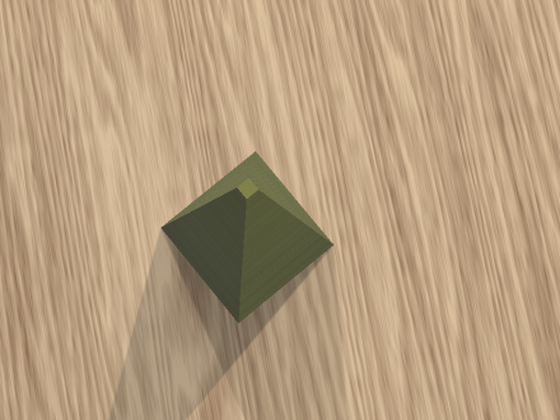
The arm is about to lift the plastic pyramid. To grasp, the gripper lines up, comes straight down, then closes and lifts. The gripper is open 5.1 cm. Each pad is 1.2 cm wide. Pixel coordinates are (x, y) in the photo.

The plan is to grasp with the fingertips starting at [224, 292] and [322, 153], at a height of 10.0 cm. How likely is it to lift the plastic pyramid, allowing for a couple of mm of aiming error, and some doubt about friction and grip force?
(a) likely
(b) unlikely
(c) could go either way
c
